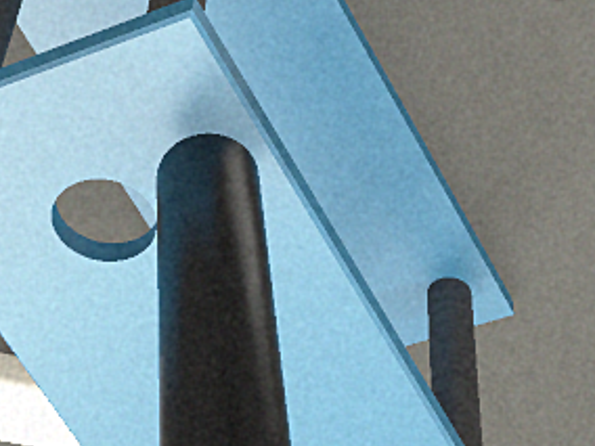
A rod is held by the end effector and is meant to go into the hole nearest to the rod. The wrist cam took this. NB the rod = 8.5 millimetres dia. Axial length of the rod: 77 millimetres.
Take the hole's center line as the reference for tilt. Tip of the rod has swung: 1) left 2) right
1
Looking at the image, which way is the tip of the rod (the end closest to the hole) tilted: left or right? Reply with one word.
left
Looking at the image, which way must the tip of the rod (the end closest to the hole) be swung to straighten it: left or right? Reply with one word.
right
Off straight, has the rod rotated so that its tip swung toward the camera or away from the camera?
Away from the camera
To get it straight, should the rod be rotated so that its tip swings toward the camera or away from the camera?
Toward the camera
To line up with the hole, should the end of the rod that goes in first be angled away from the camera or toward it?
toward
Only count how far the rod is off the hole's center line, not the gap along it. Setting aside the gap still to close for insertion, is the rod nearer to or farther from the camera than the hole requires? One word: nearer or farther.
nearer
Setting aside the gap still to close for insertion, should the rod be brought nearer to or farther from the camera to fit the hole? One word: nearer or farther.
farther
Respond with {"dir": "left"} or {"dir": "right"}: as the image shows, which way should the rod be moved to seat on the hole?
{"dir": "left"}
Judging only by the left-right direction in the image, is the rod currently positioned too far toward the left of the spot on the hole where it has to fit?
No
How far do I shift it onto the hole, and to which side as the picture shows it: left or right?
8.1 mm to the left
